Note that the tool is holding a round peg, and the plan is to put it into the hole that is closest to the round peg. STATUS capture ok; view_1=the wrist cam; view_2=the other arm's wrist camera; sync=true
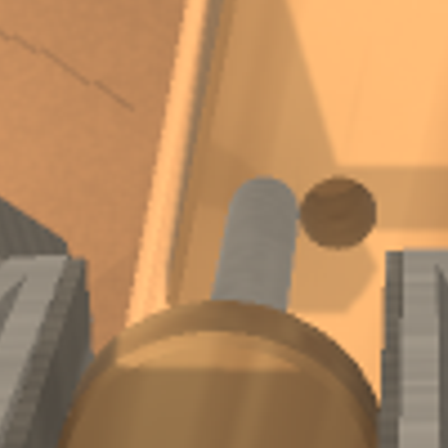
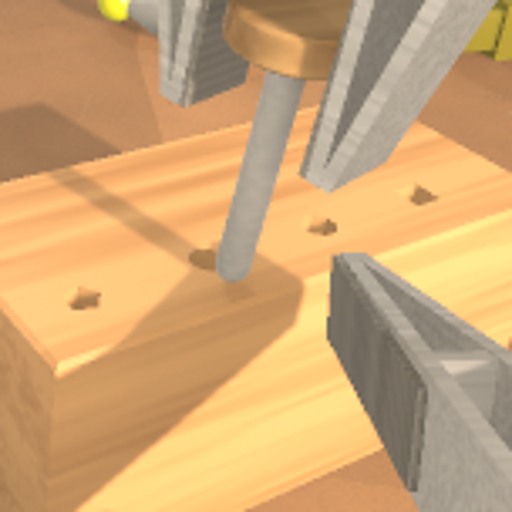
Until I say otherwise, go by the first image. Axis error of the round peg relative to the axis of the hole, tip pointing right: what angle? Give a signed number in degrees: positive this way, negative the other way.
6
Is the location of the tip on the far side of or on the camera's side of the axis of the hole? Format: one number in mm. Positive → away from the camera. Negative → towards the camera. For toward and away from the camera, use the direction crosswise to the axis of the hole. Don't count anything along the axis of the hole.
-1.7
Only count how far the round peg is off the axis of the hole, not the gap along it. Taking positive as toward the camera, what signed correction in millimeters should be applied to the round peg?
-1.7 mm
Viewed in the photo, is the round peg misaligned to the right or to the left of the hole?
Left
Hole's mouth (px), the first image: (338, 213)
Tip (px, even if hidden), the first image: (266, 199)
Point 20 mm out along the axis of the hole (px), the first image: (362, 351)
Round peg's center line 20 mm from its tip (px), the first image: (243, 339)
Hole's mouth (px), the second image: (207, 259)
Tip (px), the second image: (229, 278)
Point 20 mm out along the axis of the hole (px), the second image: (229, 117)
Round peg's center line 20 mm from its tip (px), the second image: (267, 140)
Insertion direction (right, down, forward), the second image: [-0.05, 0.86, 0.51]
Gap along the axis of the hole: 0.2 mm
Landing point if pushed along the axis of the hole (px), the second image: (228, 279)
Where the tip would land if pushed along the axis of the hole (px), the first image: (266, 197)
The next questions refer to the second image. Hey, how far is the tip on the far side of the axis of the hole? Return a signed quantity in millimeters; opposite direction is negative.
-3.6
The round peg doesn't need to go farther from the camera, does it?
Yes, it does.
